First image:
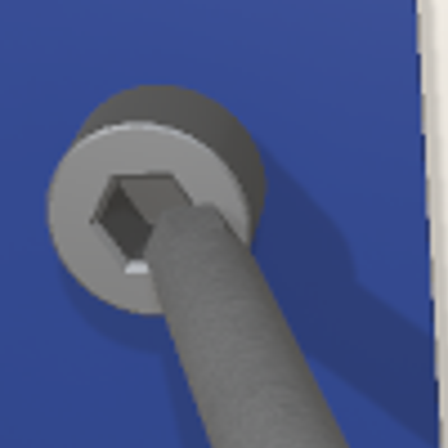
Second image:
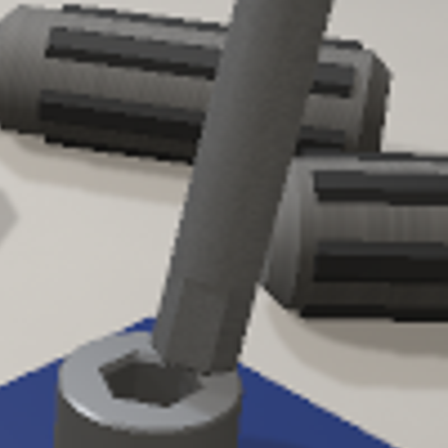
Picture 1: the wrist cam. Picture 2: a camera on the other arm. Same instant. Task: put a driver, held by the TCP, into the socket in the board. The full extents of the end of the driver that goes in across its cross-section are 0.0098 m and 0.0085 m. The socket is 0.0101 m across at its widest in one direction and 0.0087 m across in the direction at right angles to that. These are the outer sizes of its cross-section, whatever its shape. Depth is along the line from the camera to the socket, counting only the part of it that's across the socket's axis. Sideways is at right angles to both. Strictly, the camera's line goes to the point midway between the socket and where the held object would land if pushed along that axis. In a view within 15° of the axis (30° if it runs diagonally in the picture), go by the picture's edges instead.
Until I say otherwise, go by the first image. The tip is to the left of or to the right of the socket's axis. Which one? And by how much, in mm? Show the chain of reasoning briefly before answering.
Tip at [192, 246], socket at [148, 223]
Gap along the axis ≈ 1.3 mm
Pushed straight in, it lands at [194, 241]
Its miss has a component of 49.1 px right
Scale that way ≈ 10.46 px/mm
Offset = 49.1 / 10.46 = 4.7 mm
So: Right, 4.7 mm
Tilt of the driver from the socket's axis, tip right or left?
Left
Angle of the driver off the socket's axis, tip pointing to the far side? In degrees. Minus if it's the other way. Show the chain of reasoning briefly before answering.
Tip at [192, 246]
30 mm back along its center line: [238, 353]
If it were straight, that would be at [140, 373]
The difference has a component of 52.6 px to the near side
At about 10.4 px/mm, that's 52.6 / 10.4 = 5.1 mm
Its back end leans asin(5.1 / 30) = 10° that way, so its tip points to the far side
So: 10
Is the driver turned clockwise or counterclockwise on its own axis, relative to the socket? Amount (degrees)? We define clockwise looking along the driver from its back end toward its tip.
0°
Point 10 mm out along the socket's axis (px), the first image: [130, 261]
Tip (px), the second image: [191, 361]
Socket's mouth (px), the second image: [150, 378]
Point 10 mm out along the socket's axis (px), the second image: [157, 297]
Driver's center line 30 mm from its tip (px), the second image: [260, 93]
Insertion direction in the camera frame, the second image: [-0.05, 0.88, 0.47]
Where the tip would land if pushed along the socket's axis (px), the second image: [190, 371]
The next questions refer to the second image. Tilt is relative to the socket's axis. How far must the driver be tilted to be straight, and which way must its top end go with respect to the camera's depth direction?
14 degrees, top end toward the camera
